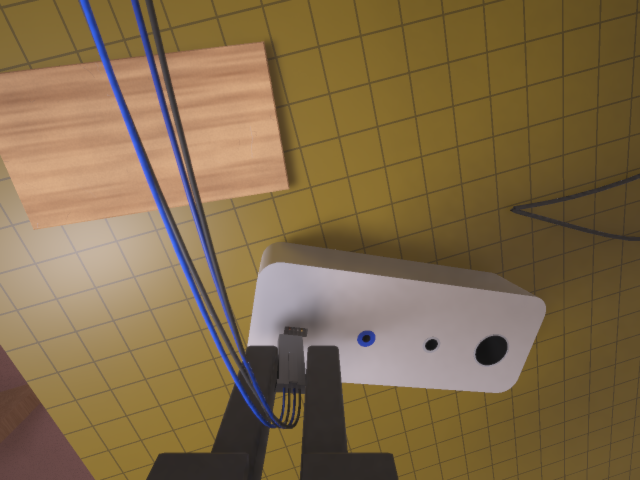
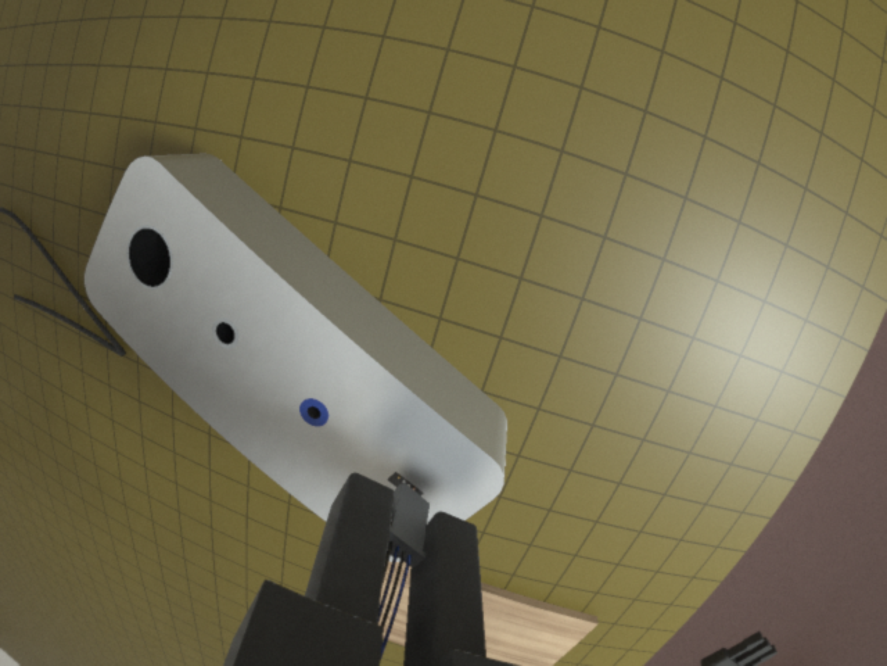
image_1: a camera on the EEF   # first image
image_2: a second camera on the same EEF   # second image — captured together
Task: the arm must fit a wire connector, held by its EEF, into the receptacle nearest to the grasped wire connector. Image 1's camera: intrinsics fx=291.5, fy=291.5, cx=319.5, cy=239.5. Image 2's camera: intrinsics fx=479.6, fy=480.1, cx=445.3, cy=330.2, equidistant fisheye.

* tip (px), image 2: (412, 496)
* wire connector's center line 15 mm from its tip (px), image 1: (291, 364)
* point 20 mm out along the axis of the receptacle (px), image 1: (298, 359)
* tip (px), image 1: (290, 338)
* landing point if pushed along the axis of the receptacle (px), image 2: (414, 489)
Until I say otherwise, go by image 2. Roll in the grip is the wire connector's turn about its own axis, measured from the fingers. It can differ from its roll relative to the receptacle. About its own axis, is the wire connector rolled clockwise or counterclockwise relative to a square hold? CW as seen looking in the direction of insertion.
clockwise
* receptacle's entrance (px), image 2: (405, 486)
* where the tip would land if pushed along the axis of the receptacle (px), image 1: (289, 333)
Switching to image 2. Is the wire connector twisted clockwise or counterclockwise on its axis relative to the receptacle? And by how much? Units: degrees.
clockwise, 2°
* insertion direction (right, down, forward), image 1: [-0.12, -0.27, 0.95]
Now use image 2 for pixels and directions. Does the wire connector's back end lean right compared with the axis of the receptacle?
yes
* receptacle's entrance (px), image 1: (295, 331)
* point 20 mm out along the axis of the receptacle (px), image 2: (390, 530)
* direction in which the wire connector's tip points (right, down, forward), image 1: [-0.12, -0.43, 0.89]
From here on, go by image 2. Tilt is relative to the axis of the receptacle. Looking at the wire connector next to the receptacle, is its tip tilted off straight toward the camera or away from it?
Its tip is tilted off away from the camera.
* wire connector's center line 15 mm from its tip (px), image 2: (406, 524)
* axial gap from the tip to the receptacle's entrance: 4 mm
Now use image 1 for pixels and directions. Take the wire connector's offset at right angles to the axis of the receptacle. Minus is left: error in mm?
-3 mm
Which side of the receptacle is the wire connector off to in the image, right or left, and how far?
Left, 3 mm
